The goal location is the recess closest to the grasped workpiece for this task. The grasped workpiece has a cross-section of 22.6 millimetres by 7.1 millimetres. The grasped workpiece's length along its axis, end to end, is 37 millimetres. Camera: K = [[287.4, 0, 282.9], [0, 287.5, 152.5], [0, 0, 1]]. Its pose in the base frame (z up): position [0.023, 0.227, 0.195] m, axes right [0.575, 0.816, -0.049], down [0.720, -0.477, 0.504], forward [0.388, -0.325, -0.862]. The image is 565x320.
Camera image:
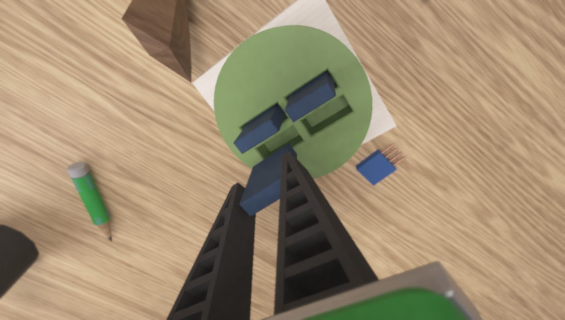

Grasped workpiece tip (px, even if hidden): (274, 159)
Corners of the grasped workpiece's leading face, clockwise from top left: (254, 166), (288, 144), (295, 153), (261, 175)
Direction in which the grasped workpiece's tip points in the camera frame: [0.06, -0.38, 0.92]
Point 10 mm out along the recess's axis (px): (276, 152)
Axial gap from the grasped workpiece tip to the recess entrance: 17.0 mm
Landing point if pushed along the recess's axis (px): (279, 146)

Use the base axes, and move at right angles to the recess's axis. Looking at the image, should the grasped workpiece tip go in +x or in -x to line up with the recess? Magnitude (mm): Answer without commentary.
-x, 0.9 mm

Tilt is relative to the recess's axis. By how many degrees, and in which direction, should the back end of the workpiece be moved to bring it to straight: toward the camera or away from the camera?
3°, away from the camera

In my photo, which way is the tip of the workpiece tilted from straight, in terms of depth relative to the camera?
Away from the camera

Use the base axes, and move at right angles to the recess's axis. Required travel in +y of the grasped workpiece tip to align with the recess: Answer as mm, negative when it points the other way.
0.7

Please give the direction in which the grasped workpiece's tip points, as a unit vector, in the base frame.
[0.12, -0.07, -0.99]

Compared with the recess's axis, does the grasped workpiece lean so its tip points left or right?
Left

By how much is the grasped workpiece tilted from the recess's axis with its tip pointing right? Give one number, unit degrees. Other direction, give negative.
-3

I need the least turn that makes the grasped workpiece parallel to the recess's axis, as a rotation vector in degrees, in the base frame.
[4, 0, 1]
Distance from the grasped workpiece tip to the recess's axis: 1.1 mm
